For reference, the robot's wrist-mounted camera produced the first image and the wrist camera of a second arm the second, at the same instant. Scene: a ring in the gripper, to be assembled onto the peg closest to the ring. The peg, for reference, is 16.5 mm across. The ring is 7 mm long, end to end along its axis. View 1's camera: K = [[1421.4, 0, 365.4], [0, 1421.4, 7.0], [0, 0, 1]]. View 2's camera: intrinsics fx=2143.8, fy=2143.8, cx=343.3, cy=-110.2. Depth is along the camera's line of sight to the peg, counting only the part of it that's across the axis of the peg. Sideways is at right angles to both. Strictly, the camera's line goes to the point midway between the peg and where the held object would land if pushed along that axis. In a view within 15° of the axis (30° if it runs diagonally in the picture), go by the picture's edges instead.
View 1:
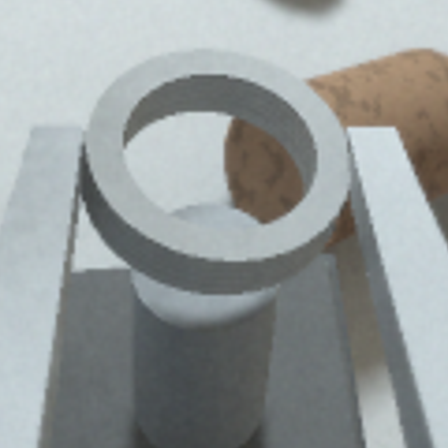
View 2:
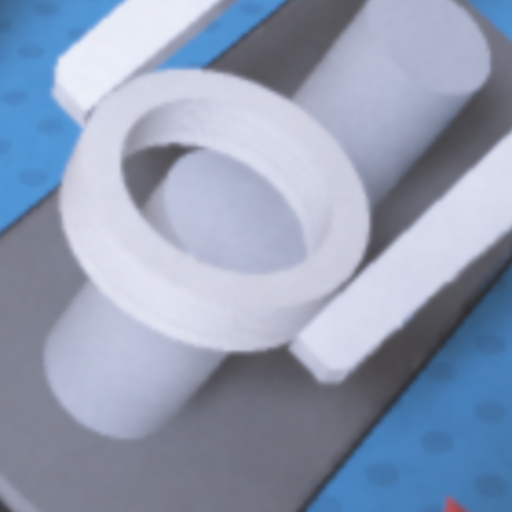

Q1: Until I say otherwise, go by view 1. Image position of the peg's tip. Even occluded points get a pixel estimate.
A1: [207, 265]

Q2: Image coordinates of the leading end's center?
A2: [211, 185]

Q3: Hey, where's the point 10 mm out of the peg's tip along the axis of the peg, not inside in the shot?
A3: [210, 213]

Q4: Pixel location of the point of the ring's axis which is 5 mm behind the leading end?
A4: [218, 158]

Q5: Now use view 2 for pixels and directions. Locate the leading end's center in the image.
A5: [204, 227]

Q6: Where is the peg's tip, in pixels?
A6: [238, 215]

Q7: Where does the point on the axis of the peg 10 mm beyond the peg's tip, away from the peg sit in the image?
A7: [284, 158]

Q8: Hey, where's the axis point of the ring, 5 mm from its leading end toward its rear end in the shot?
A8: [221, 195]

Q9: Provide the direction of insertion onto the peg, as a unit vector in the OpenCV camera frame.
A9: [-0.48, 0.65, 0.60]

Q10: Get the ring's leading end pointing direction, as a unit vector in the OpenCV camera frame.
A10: [-0.37, 0.72, 0.59]

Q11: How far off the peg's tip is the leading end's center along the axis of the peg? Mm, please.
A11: 3.7 mm

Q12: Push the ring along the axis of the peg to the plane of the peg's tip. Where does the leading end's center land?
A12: [187, 248]

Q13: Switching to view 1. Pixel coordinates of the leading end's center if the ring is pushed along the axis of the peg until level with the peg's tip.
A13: [210, 204]

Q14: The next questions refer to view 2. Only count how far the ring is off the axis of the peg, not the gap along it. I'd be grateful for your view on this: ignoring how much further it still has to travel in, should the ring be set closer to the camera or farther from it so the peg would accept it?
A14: farther

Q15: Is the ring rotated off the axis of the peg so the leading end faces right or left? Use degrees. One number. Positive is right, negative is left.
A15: 7

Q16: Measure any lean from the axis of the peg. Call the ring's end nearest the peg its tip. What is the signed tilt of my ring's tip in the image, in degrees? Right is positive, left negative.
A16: 7°

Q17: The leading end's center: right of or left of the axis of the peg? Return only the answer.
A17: Left
